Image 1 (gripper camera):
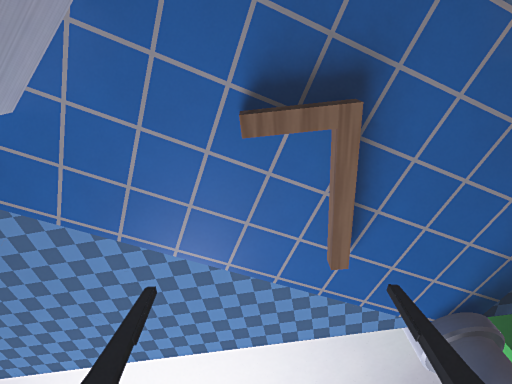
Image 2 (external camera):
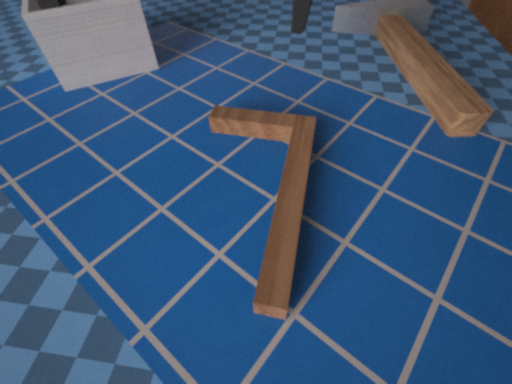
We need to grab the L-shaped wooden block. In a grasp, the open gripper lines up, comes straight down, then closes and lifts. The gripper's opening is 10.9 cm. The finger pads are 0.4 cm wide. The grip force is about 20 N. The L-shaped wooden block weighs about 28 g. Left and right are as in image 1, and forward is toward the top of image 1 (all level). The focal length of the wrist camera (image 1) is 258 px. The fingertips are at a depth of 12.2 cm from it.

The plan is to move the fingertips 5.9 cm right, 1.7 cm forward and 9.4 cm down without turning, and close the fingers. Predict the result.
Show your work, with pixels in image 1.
Open fingertips: (270, 173) and (411, 173)
Their height above the table: 0.6 cm
Way in: clear.
The fingers overlap it by 0.8 cm from their tips.
Width at the pads: 1.5 cm
Once gripped, the pads press on it about 5° from head-on.
Weight: about 28 g
Center of mass: (326, 174), 1.3 cm horizontally from the middle of where it's gripped
The pads can hold that.
Answer: It's held firmly, and lifts cleanly.
